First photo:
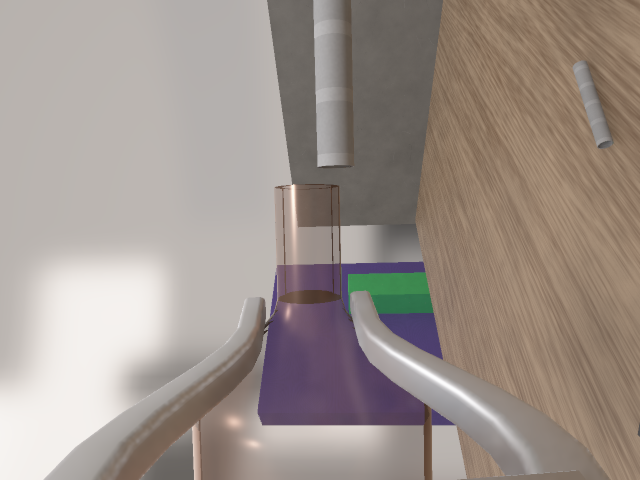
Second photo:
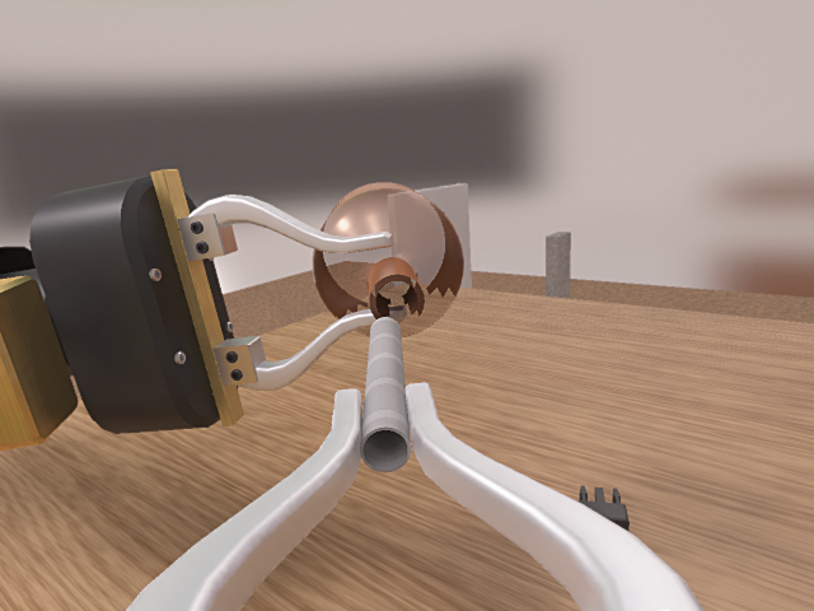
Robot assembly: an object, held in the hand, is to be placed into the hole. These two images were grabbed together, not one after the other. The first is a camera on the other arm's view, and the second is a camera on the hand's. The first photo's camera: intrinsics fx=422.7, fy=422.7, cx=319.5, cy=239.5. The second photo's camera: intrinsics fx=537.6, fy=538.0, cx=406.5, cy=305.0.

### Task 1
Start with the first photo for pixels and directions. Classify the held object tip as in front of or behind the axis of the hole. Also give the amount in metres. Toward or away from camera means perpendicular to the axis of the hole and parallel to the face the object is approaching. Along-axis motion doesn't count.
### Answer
in front, 0.0050 m
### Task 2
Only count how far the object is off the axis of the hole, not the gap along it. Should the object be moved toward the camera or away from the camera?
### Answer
away from the camera
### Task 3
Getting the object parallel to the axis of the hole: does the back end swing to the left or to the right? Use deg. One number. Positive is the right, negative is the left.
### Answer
0
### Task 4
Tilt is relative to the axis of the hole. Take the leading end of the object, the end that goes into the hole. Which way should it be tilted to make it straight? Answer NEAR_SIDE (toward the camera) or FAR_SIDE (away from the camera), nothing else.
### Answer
NEAR_SIDE
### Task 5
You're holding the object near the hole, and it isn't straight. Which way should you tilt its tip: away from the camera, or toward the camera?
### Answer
toward
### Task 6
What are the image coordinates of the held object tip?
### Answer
(335, 166)
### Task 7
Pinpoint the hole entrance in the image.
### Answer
(306, 186)
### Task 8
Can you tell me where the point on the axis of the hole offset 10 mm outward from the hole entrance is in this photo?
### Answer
(306, 150)
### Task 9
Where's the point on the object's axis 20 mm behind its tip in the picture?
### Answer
(334, 89)
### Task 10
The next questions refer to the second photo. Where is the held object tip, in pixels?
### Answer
(385, 331)
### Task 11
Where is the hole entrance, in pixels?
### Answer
(396, 301)
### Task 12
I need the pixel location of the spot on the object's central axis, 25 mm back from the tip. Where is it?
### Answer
(385, 360)
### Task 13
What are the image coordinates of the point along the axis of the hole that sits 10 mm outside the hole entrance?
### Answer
(398, 310)
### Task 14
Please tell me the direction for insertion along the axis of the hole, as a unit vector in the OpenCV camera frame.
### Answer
[-0.08, -0.26, 0.96]
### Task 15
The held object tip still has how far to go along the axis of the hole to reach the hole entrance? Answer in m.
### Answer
0.0048 m
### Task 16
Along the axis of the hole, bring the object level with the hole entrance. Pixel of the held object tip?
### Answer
(385, 327)
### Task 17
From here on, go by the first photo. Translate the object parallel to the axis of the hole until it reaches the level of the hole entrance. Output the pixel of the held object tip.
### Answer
(336, 184)
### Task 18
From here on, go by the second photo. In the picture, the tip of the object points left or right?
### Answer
right
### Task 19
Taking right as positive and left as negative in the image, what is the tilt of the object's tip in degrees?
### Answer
2°
